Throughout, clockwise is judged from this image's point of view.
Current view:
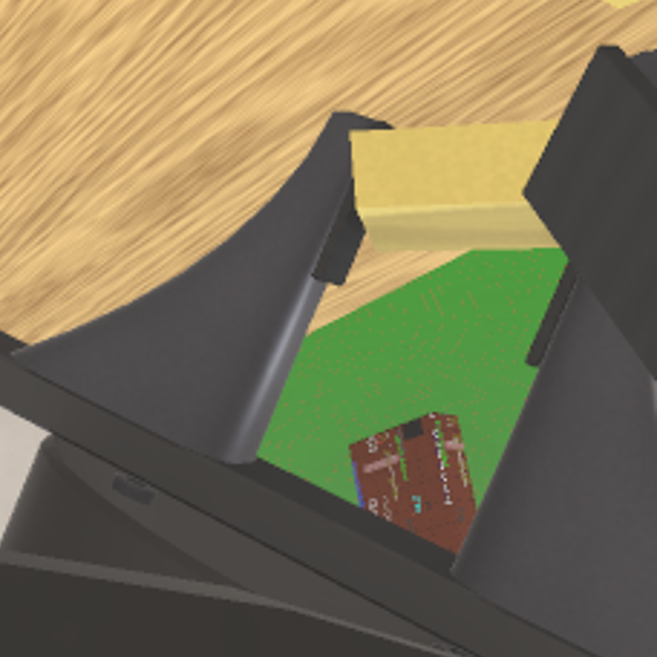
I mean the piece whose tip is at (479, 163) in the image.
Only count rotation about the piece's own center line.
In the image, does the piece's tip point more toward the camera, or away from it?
Toward

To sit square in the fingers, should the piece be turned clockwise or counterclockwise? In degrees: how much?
Clockwise, 25 degrees
